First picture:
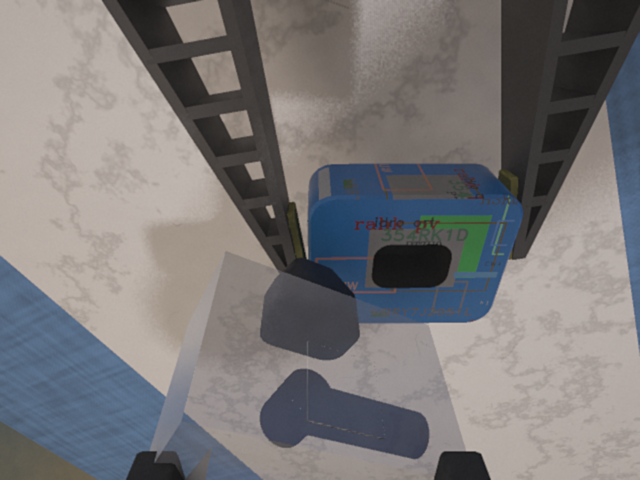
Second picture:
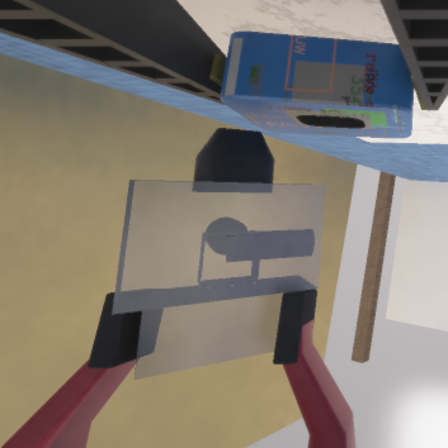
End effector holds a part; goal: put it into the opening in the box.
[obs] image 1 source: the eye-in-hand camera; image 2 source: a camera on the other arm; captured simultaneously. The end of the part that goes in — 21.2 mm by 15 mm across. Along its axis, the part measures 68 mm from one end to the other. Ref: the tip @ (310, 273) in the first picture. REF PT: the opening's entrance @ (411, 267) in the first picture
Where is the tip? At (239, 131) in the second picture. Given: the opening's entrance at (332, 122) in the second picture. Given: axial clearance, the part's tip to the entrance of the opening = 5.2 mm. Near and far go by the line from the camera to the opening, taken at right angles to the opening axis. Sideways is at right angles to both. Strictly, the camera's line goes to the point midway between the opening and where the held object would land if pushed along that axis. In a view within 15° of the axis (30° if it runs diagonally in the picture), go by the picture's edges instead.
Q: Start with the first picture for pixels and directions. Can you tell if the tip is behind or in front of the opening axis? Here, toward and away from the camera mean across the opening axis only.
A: In front

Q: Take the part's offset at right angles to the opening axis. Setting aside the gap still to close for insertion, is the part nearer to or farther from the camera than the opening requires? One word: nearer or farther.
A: nearer

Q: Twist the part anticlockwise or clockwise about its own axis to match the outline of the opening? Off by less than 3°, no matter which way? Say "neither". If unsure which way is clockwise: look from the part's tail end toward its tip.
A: Anticlockwise

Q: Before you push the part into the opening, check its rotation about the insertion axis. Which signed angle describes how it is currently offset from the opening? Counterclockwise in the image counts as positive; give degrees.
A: -28°

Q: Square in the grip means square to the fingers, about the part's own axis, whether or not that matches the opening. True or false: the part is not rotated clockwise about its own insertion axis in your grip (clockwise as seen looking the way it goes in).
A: False

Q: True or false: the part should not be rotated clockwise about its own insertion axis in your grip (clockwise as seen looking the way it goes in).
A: True

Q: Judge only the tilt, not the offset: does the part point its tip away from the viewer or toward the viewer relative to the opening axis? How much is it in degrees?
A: 5° toward

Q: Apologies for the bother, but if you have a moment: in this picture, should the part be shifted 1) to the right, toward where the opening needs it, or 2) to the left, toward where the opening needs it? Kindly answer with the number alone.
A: 1

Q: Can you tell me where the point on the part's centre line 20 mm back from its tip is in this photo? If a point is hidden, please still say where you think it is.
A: (310, 336)

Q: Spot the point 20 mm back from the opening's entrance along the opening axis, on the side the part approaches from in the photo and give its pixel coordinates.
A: (428, 319)

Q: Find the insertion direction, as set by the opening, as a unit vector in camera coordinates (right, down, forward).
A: [-0.01, -0.56, 0.83]

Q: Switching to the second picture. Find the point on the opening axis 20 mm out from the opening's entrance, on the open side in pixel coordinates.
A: (326, 180)

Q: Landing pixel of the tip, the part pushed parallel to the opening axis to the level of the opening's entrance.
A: (241, 115)

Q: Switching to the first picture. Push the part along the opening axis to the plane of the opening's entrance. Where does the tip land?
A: (310, 262)

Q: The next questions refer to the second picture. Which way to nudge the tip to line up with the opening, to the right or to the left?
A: Right

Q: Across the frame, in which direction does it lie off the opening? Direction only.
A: left
